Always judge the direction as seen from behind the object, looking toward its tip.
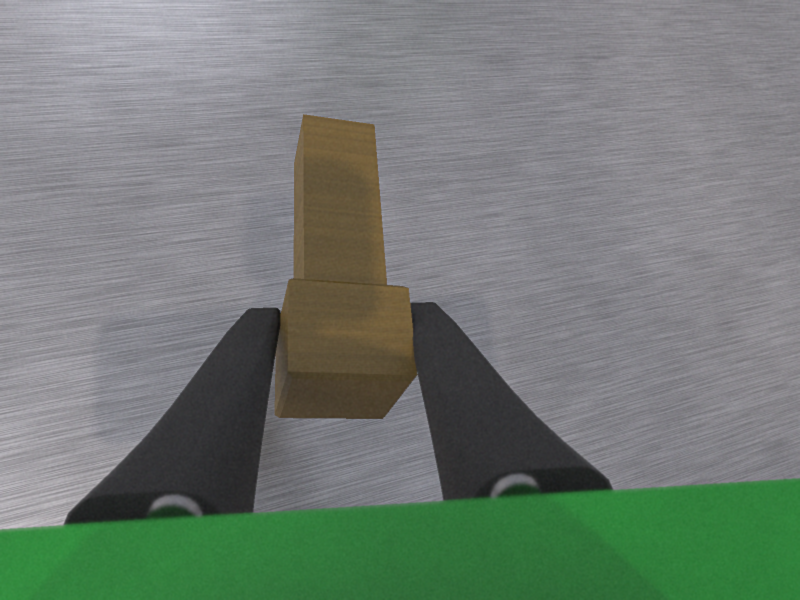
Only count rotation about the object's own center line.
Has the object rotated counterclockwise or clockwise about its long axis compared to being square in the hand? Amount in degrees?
clockwise, 12°

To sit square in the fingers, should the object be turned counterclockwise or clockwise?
counterclockwise
